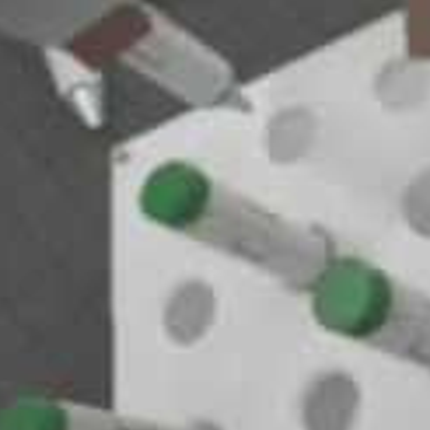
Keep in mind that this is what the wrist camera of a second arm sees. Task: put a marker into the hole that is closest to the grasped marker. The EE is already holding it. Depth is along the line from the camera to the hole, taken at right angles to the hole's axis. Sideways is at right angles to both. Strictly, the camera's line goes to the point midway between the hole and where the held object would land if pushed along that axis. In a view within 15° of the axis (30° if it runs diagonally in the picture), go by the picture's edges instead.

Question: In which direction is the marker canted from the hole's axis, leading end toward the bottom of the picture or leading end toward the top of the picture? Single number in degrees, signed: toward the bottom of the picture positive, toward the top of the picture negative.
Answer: 0
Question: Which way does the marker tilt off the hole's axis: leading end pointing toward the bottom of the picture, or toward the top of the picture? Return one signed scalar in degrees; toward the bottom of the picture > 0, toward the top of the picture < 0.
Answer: 0
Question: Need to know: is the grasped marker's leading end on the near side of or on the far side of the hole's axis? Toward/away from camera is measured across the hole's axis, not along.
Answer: Far side
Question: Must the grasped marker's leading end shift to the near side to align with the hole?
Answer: Yes
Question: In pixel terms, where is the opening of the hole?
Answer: (287, 136)
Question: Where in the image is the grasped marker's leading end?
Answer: (251, 111)
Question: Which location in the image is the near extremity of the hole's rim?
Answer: (306, 149)
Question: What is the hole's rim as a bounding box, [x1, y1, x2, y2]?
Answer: [262, 109, 312, 164]
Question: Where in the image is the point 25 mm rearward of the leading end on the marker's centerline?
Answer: (203, 79)
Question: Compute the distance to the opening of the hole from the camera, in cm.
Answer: 31.5 cm
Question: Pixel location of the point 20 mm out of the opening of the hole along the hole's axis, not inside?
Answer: (252, 113)
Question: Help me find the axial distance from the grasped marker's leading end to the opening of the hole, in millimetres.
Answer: 11
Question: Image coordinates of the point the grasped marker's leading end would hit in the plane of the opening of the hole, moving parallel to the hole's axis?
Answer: (270, 124)
